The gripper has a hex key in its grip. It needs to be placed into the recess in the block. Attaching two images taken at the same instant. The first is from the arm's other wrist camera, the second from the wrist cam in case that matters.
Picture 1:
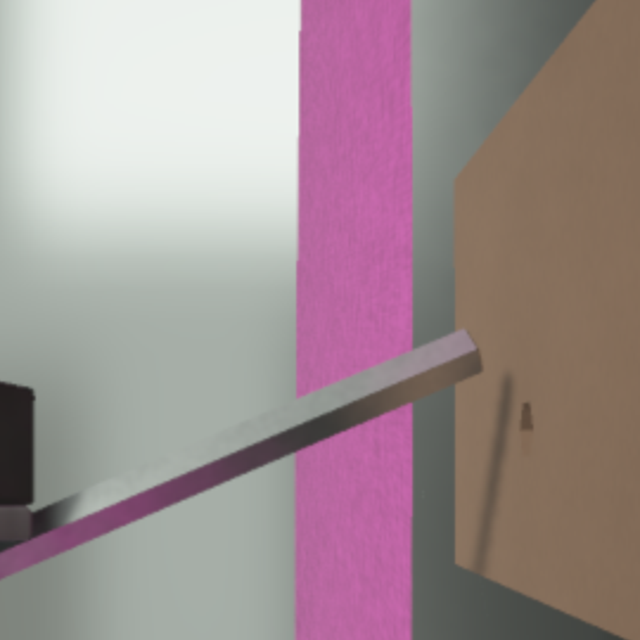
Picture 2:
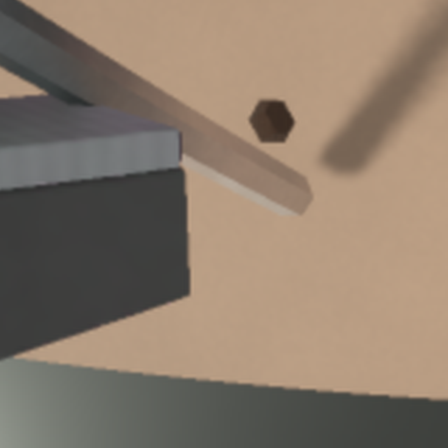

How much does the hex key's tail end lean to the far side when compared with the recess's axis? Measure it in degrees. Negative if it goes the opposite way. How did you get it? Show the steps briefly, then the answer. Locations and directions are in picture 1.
If it were straight, the hex key would be seen about 79° from end-on
It's seen about 74° from end-on
Its tail end leans 79 - 74 = 5° to the near side, so its tip points to the far side
Answer: -5
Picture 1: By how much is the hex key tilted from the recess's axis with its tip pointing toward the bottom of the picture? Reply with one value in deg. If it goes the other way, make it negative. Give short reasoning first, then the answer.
Tip at [472, 350]
30 mm back along its center line: [96, 511]
If it were straight, that would be at [66, 348]
The difference has a component of 161.4 px toward the bottom of the picture
At about 13.85 px/mm, that's 161.4 / 13.85 = 11.7 mm
Its tail end leans asin(11.7 / 30) = 23° that way, so its tip points toward the top of the picture
Answer: -23
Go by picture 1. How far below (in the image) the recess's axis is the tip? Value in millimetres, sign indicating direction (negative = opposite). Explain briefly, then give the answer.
Tip at [472, 350], recess at [526, 429]
Gap along the axis ≈ 3.4 mm
Pushed straight in, it lands at [517, 351]
Its miss has a component of 78.1 px toward the top of the picture
Scale that way ≈ 13.62 px/mm
Offset = 78.1 / 13.62 = 5.7 mm
Answer: -5.7
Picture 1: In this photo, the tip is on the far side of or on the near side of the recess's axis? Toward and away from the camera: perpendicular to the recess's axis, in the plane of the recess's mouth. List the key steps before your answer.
Picture 1: tip at [472, 350], recess at [526, 429]
Picture 2: tip at [293, 196], recess at [271, 121]
Let g be the gap along the axis, d the offset away from picture 1's camera, and s the offset downward in picture 1
s ≈ -5.7 mm
In picture 1 it looks 4.0 mm out along the axis: 0.97 g + 0.22 d + 0.01 s = 4.0
In picture 2 it looks 1.5 mm out along the axis: 0.35 g - 0.78 d - 0.51 s = 1.5
Solving: g = 3.4 mm, d = 3.3 mm
Answer: Far side
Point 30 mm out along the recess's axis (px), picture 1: [107, 428]
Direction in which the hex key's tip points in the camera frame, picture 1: [0.91, -0.39, 0.14]
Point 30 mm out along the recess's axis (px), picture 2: [141, 192]
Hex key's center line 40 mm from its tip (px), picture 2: [77, 74]
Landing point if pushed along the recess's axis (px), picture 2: [305, 188]
